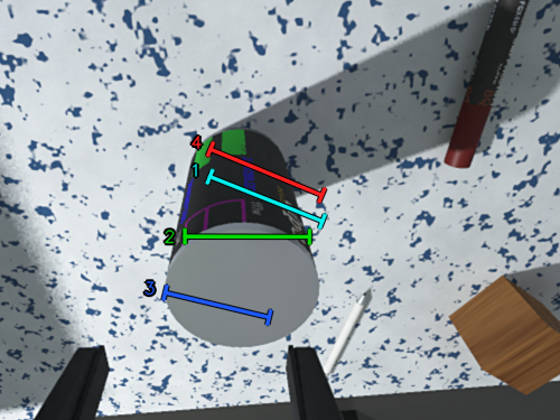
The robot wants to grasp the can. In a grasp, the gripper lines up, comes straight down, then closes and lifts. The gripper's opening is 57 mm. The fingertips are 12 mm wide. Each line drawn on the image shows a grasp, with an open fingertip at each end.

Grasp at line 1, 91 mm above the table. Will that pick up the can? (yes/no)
no
